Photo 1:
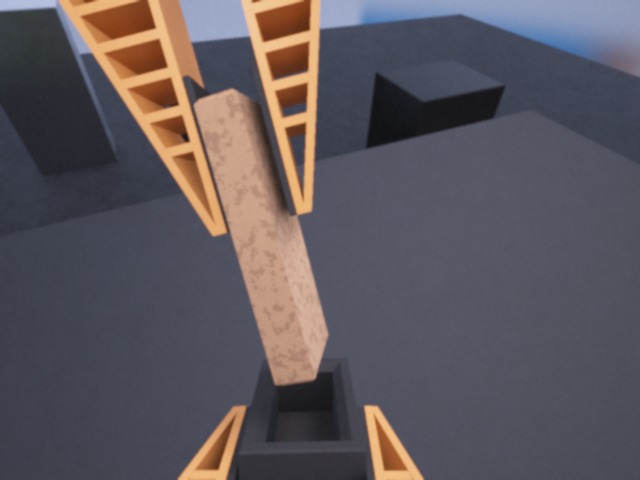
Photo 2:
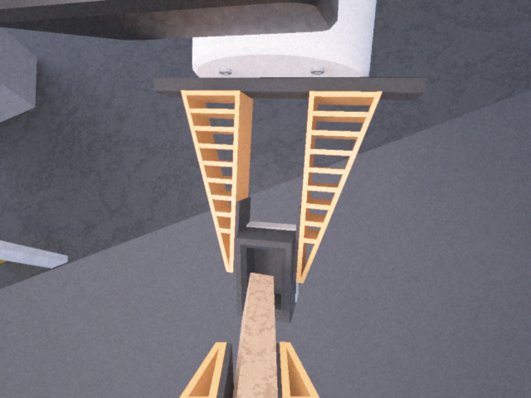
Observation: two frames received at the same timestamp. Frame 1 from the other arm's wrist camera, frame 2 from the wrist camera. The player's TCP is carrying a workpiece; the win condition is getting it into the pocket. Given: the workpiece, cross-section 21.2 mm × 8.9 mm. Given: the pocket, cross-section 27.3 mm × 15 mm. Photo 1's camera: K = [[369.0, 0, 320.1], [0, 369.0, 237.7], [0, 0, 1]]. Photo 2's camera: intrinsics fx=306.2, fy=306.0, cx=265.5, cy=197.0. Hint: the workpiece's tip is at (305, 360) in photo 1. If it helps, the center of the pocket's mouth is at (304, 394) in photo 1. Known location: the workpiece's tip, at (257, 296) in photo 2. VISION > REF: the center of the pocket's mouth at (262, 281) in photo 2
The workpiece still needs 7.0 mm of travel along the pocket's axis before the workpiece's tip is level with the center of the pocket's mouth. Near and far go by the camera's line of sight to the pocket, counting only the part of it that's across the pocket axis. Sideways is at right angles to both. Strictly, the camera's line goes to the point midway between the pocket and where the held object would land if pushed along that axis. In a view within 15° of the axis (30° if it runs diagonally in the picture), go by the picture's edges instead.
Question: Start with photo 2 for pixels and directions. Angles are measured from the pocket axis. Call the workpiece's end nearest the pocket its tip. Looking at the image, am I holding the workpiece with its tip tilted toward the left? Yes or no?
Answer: Yes

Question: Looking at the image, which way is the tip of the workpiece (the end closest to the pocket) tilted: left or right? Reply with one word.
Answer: left

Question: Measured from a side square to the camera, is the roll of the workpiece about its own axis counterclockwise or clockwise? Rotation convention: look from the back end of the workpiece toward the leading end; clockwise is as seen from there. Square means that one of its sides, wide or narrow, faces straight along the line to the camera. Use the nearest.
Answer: Clockwise

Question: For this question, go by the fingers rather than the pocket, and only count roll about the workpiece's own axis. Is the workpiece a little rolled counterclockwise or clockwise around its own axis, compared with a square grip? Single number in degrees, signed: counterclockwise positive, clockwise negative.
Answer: -10

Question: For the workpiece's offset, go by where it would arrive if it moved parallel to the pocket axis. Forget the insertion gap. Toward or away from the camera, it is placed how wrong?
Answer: Too far away from the camera

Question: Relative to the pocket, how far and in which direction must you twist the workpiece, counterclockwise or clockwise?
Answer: Twist it 10° counterclockwise.

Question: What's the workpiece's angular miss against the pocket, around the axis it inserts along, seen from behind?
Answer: 10 degrees clockwise
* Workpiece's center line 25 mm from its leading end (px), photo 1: (278, 261)
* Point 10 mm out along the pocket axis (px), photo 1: (303, 354)
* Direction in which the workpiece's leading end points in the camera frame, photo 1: [0.24, 0.96, 0.14]
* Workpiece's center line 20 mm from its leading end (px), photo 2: (255, 330)
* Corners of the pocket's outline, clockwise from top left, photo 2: (244, 249), (280, 252), (280, 312), (246, 307)
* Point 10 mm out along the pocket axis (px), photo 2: (256, 294)
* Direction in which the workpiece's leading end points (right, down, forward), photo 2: [0.01, -0.26, 0.97]
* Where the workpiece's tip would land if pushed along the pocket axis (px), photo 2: (262, 287)
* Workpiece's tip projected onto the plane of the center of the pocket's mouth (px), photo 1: (305, 387)
